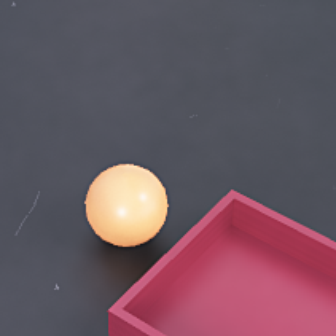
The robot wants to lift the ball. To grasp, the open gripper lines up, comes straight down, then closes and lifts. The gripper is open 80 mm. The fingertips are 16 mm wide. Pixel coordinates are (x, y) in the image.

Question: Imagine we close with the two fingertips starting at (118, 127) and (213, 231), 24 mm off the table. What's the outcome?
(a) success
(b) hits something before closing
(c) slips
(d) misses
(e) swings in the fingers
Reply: c
